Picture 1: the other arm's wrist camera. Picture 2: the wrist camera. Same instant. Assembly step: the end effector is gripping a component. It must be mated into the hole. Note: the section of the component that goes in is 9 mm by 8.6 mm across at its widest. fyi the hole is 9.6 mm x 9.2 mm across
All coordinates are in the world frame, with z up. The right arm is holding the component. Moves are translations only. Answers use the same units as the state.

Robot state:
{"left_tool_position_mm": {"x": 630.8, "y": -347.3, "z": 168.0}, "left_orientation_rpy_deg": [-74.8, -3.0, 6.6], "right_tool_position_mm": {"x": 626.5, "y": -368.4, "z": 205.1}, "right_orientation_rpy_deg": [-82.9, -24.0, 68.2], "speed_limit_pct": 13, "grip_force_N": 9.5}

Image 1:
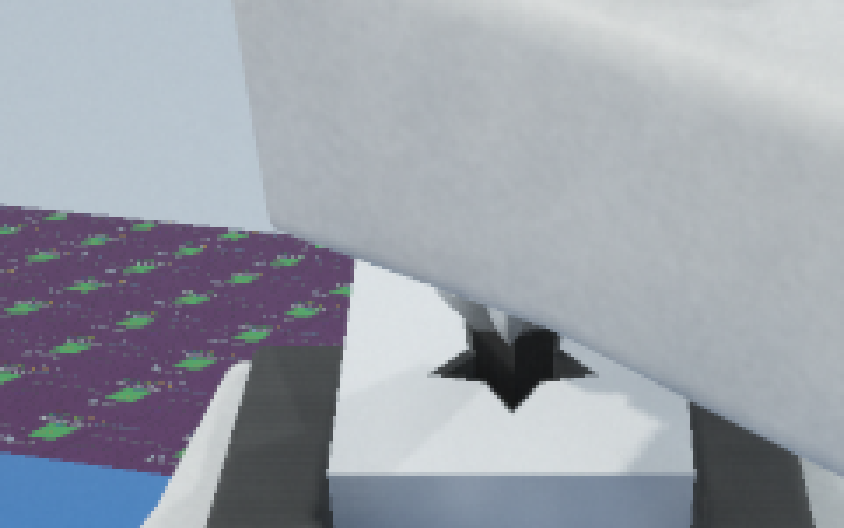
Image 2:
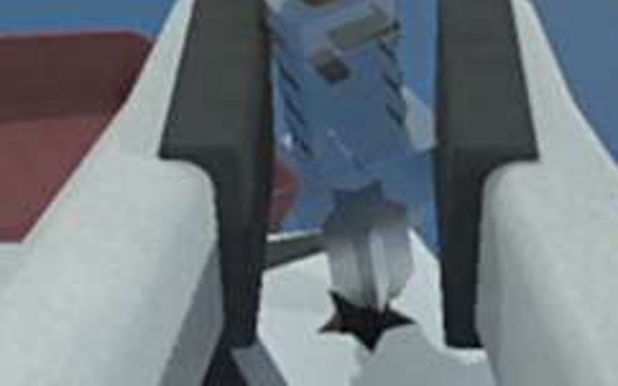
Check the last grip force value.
9.5 N
